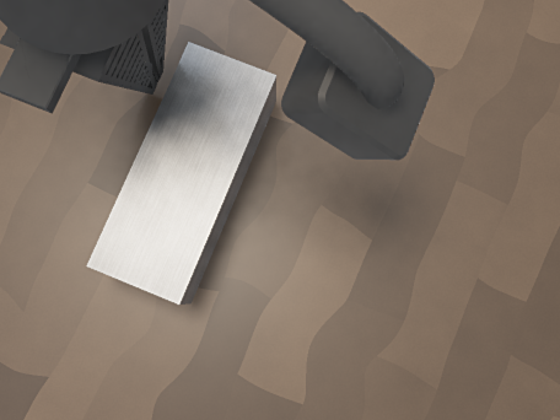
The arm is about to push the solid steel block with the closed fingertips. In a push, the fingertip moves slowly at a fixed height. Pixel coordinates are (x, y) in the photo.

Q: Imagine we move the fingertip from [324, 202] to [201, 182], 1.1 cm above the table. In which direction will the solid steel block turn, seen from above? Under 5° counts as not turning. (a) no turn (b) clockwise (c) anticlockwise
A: a
